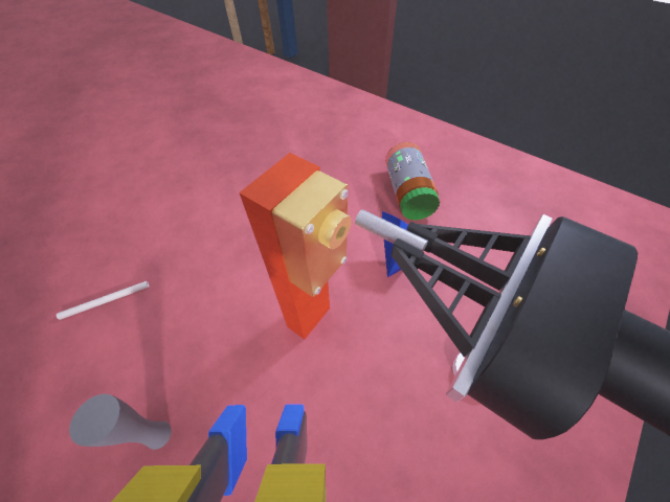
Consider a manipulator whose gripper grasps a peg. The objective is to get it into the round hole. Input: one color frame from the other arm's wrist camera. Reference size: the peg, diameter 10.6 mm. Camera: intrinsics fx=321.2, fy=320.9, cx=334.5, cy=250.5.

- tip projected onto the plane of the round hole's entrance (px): (349, 211)
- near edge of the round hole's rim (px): (338, 231)
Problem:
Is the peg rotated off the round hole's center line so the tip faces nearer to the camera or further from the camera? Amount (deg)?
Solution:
1° nearer
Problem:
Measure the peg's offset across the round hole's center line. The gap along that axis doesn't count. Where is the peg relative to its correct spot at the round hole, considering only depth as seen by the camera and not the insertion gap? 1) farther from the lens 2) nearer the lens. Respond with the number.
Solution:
2
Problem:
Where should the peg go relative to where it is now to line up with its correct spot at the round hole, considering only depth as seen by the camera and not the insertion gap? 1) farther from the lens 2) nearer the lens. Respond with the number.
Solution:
1
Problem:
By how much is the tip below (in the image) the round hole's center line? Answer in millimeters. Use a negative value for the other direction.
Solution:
-14.6
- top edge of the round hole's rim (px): (345, 225)
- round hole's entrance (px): (341, 232)
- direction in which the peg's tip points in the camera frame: [-0.82, -0.45, 0.34]
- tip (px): (359, 217)
